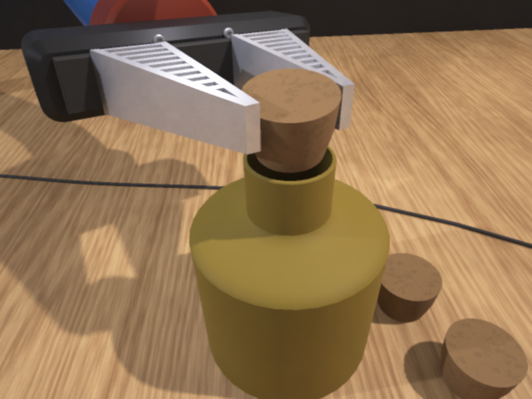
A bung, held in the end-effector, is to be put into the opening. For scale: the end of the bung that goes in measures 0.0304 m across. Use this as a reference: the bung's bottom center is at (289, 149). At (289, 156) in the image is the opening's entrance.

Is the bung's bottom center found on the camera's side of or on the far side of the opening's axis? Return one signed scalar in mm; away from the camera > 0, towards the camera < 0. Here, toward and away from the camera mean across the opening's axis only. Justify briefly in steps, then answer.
Bottom at (289, 149), opening at (289, 156)
Gap along the axis ≈ 3.1 mm
Pushed straight in, it lands at (289, 156)
Its miss has a component of 0.0 px towards the camera
Scale that way ≈ 1.45 px/mm
Offset = 0.0 / 1.45 = 0.0 mm
Answer: 0.0

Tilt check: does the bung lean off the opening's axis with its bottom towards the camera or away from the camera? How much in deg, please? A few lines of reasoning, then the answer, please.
If it were straight, the bung would be seen about 59° from end-on
It's seen about 51° from end-on
Its rear end leans 59 - 51 = 8° towards the camera, so its bottom points away from the camera
Answer: away, 8 degrees
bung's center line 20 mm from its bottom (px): (290, 100)
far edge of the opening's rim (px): (289, 135)
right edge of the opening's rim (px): (332, 156)
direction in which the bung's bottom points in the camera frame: [0.04, 0.69, 0.72]
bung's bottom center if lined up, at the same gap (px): (289, 149)
